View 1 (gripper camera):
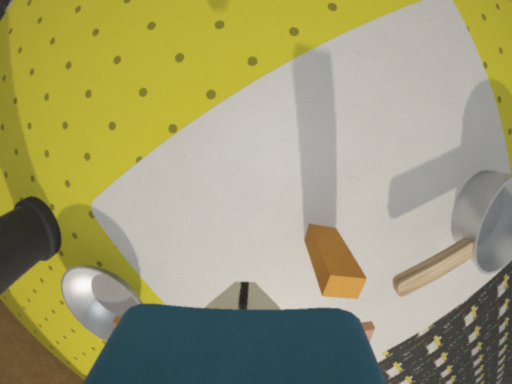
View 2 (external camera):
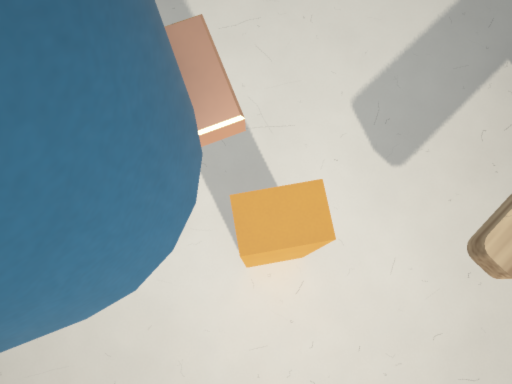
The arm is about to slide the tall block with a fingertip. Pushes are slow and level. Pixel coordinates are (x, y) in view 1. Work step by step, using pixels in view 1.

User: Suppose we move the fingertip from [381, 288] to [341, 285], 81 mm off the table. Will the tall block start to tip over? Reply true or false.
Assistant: Center of mass: [330, 256]
The push is 81 mm up, and the edge of the base is 16 mm past the center of mass.
Tipping takes table friction over about 0.2, and most tables have more.
Answer: true
